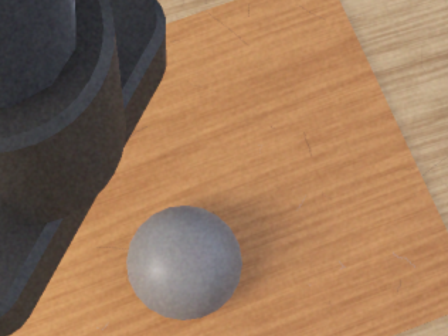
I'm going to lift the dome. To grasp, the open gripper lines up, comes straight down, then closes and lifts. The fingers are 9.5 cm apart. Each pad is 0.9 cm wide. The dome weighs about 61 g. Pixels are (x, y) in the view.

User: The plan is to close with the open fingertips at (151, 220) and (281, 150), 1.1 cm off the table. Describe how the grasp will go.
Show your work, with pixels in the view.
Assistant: Way in: a finger hits the dome at (153, 221).
Answer: A finger hits the dome on the way in.
